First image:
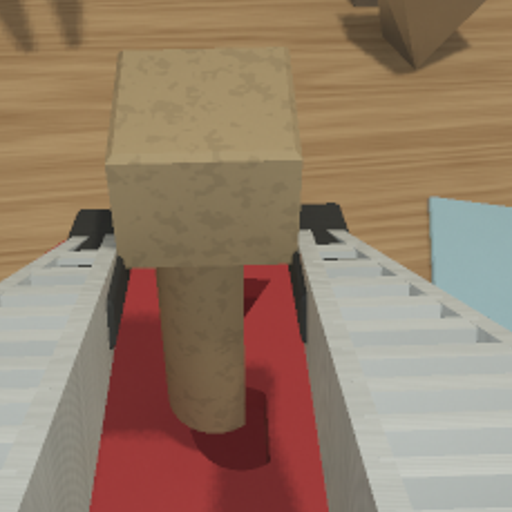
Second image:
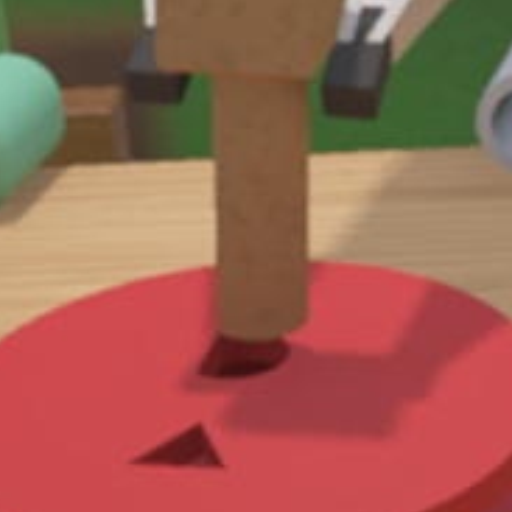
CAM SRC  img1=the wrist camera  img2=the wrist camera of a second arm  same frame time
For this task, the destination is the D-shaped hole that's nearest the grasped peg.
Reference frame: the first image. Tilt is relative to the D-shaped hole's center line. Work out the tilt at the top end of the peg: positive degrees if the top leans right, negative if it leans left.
-4°
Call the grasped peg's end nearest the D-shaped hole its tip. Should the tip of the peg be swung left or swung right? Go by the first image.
It should be swung left.
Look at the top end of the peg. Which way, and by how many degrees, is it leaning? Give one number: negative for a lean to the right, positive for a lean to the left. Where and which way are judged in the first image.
+4°
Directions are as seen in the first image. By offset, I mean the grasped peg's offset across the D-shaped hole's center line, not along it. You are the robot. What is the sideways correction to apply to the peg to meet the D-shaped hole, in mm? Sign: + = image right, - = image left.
+5.6 mm
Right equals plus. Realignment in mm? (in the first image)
5.6 mm
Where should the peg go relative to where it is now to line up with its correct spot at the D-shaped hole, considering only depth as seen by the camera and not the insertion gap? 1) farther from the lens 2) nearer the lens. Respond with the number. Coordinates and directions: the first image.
2
